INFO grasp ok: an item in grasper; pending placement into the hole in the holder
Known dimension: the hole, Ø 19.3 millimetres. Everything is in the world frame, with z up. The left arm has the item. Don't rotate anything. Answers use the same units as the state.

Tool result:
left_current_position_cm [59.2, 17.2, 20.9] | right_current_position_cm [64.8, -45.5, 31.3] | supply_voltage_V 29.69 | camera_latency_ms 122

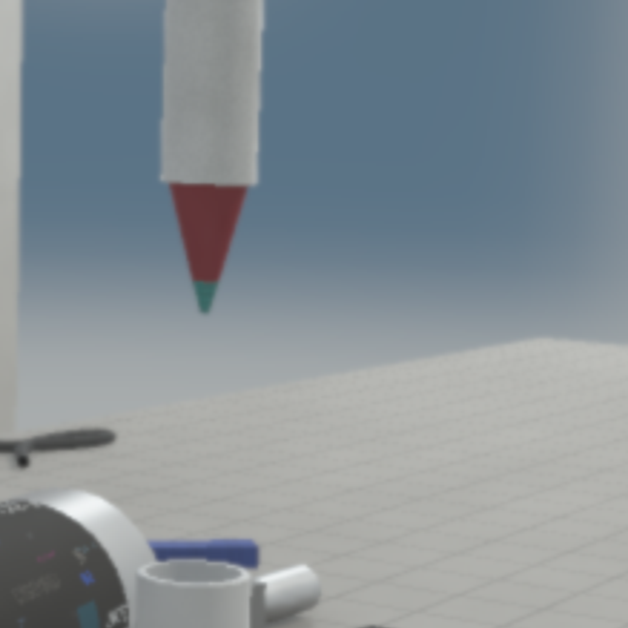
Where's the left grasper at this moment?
[59.2, 17.2, 20.9]

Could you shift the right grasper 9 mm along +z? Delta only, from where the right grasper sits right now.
[0.0, 0.0, 0.9]
